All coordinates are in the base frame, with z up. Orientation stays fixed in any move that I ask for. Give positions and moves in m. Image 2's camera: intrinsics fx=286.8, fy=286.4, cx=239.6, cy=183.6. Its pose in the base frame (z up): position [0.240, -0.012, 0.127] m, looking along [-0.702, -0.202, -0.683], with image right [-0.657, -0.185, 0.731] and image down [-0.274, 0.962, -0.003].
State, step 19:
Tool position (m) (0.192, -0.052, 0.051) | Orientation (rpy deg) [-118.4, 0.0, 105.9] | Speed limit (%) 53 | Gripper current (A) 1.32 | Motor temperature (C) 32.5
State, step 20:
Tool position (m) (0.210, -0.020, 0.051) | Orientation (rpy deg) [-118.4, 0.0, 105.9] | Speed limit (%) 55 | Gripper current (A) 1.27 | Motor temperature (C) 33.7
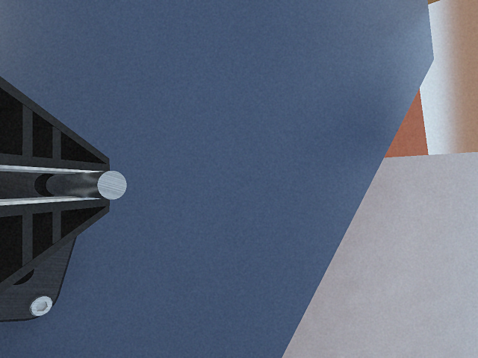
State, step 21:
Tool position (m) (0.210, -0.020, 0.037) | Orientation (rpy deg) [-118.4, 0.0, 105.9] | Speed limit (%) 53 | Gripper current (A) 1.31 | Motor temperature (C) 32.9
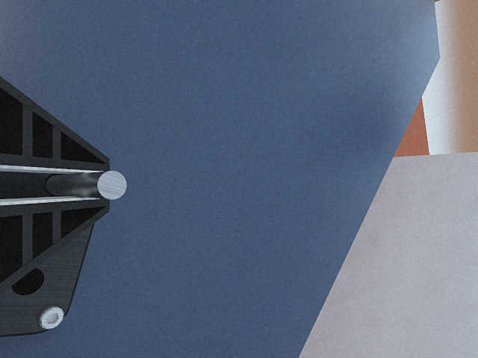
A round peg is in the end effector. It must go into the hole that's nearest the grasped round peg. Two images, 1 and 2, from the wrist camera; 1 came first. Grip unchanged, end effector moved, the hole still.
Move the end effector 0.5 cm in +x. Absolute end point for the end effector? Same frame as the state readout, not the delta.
(0.215, -0.020, 0.037)
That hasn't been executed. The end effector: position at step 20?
(0.210, -0.020, 0.051)
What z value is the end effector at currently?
0.037 m
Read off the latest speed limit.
53%
